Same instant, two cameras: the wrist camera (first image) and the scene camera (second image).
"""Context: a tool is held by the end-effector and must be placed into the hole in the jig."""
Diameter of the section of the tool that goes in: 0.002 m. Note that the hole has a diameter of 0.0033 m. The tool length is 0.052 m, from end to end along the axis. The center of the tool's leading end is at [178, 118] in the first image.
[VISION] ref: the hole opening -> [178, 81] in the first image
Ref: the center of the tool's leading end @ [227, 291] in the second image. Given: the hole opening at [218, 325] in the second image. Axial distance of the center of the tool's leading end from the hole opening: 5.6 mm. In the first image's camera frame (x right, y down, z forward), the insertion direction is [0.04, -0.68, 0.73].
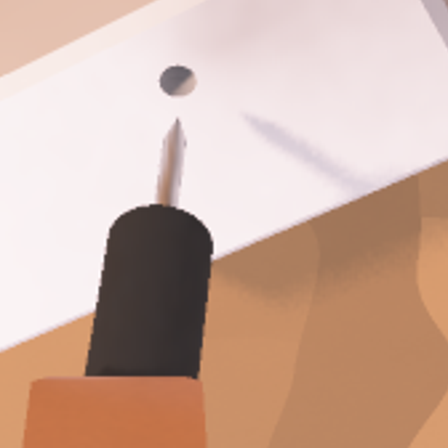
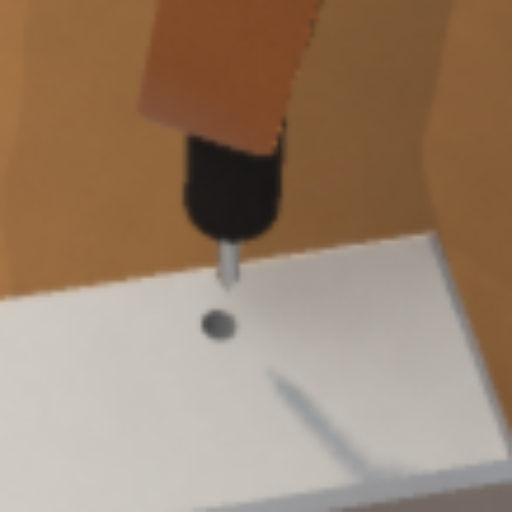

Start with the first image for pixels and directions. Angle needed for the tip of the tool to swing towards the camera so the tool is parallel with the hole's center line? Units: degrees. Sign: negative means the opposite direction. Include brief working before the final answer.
Tip at [178, 118]
20 mm back along its center line: [154, 283]
If it were straight, that would be at [169, 265]
The difference has a component of 20.0 px away from the camera
At about 9.98 px/mm, that's 20.0 / 9.98 = 2.0 mm
Its rear end leans asin(2.0 / 20) = 6° that way, so its tip points towards the camera
Answer: -6

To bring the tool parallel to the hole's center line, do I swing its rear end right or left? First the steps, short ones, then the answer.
Tip at [178, 118]
20 mm back along its center line: [154, 283]
If it were straight, that would be at [169, 265]
The difference has a component of 13.9 px left
At about 12.92 px/mm, that's 13.9 / 12.92 = 1.1 mm
Its rear end leans asin(1.1 / 20) = 3° that way, so its tip points right
Answer: Right
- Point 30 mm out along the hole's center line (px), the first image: [165, 301]
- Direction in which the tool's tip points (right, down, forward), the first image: [0.10, -0.74, 0.66]
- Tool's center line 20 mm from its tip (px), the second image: [233, 174]
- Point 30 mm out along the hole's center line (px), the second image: [255, 128]
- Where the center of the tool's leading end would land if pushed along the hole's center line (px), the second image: [220, 327]
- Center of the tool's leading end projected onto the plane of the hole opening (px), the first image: [180, 82]

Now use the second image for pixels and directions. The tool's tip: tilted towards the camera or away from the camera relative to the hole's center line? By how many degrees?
Away, 5°

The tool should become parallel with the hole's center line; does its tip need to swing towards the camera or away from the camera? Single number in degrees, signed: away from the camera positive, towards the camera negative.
-5
